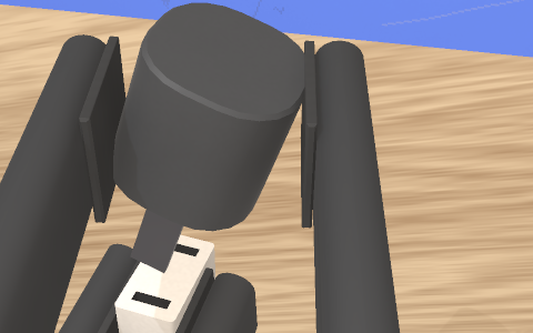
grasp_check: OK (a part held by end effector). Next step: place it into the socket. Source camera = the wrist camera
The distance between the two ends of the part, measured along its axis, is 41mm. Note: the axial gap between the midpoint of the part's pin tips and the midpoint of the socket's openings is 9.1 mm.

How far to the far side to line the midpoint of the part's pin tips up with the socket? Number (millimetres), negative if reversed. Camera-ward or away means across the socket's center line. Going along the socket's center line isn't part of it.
0.1

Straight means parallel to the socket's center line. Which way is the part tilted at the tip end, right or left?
Left

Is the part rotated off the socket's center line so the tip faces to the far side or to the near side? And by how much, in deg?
Far side, 6°

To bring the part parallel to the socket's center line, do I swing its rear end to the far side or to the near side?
Far side

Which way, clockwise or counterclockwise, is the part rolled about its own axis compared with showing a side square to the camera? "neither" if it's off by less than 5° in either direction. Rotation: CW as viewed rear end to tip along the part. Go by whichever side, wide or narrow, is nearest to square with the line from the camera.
Clockwise

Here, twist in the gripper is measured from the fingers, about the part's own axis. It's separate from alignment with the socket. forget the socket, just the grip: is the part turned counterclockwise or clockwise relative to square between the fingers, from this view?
clockwise

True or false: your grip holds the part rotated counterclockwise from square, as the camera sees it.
False
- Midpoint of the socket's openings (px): (166, 273)
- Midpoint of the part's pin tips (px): (164, 237)
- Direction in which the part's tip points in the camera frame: [-0.32, 0.75, 0.58]
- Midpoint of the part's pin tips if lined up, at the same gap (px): (163, 237)
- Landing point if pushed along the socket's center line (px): (167, 274)
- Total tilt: 18°
